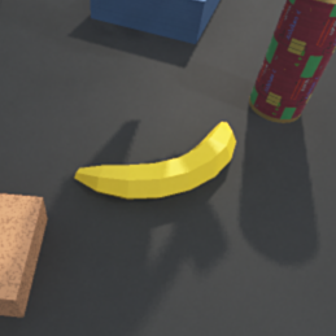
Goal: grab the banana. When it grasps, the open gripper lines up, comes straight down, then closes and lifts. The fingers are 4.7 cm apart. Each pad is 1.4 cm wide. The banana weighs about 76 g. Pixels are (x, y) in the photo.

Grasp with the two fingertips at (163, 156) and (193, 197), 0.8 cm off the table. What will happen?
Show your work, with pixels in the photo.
Way in: clear.
The fingers overlap it by 1.8 cm from their tips.
Width at the pads: 3.1 cm
Once gripped, the pads press on it head-on.
Weight: about 76 g
Center of mass: (174, 167), 0.9 cm horizontally from the middle of where it's gripped
The pads can hold that.
Answer: It's held firmly, and lifts cleanly.
